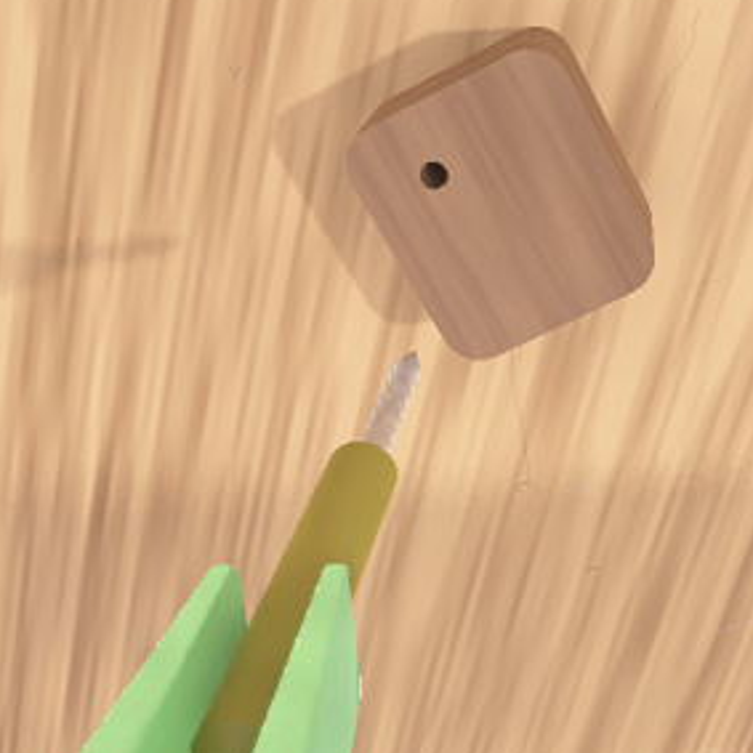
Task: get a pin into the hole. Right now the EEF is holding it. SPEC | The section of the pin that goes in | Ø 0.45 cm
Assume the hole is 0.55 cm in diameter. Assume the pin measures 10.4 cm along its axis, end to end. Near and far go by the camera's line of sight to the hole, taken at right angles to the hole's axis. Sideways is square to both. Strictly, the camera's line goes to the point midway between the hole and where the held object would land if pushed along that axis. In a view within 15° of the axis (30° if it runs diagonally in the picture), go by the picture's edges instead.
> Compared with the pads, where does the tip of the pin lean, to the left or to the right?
Right
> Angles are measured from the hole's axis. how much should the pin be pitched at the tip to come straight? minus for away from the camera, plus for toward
-3.1°
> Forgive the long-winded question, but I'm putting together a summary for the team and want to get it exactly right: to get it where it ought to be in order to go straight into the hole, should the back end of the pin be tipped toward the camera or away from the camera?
Toward
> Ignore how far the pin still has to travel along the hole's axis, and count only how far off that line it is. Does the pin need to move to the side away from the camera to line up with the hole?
No
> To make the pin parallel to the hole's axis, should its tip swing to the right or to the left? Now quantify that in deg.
Left, 1.3°
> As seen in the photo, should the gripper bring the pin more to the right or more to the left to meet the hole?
It should bring it more to the left.
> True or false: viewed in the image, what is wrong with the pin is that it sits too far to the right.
True
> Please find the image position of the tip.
[414, 352]
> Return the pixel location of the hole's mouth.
[433, 176]
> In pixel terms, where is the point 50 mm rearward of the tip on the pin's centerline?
[349, 502]
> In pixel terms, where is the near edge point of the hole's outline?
[438, 163]
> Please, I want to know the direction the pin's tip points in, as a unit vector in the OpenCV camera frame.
[0.04, -0.47, 0.88]
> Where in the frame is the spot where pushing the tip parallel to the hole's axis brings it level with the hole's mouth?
[451, 251]
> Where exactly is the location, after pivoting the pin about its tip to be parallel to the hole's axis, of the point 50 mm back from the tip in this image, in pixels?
[364, 489]
